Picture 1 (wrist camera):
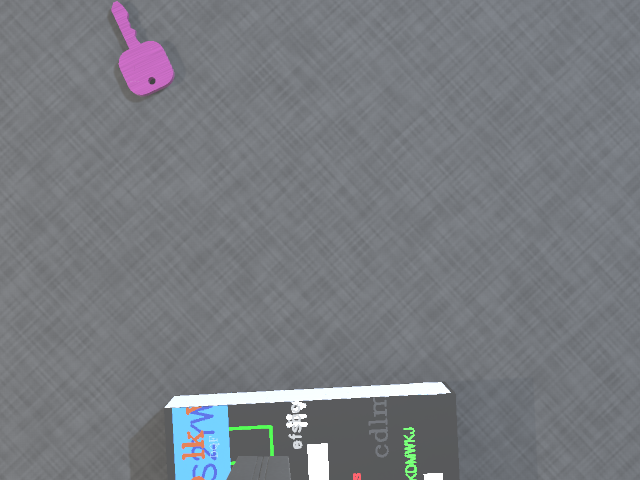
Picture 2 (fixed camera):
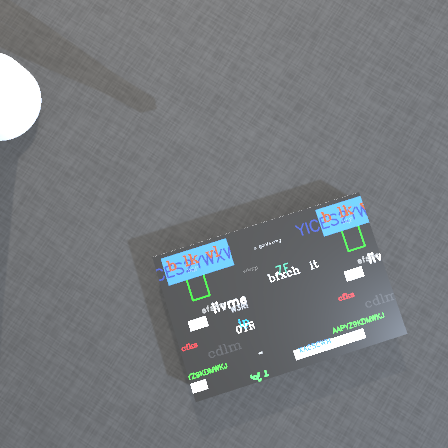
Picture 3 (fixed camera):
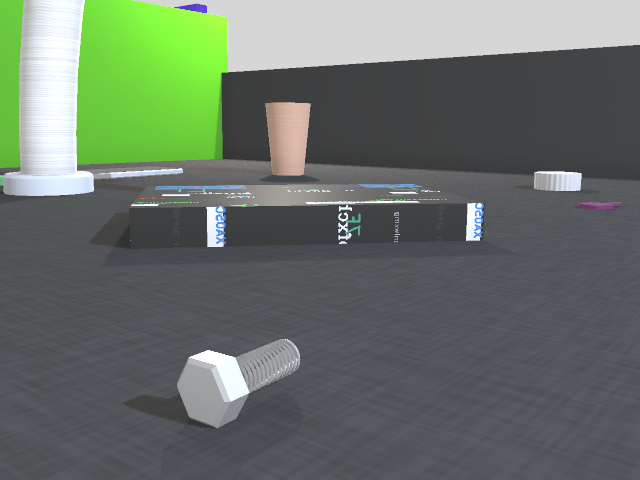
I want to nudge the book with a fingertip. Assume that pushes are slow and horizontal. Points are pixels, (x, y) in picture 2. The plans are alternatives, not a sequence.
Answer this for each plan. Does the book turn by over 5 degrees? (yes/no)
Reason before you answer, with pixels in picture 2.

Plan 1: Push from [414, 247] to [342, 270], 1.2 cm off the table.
Center of mass: [276, 292]
Looking along the push, its line passes 0.1 cm right of the center of mass.
That leaves almost no lever to turn it.
Answer: no

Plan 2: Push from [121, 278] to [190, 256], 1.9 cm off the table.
Center of mass: [276, 292]
Looking along the push, its line passes 6.2 cm left of the center of mass.
Pushing on the left turns it clockwise.
Answer: yes

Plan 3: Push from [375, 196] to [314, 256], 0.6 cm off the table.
Center of mass: [276, 292]
Looking along the push, its line passes 0.3 cm left of the center of mass.
That leaves almost no lever to turn it.
Answer: no

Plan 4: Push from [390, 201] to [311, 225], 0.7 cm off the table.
Center of mass: [276, 292]
Looking along the push, its line passes 5.5 cm right of the center of mass.
Pushing on the right turns it counterclockwise.
Answer: yes

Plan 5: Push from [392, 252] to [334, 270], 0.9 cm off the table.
Center of mass: [276, 292]
Looking along the push, its line passes 0.3 cm right of the center of mass.
That leaves almost no lever to turn it.
Answer: no

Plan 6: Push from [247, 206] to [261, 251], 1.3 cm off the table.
Center of mass: [276, 292]
Looking along the push, its line passes 0.2 cm right of the center of mass.
That leaves almost no lever to turn it.
Answer: no
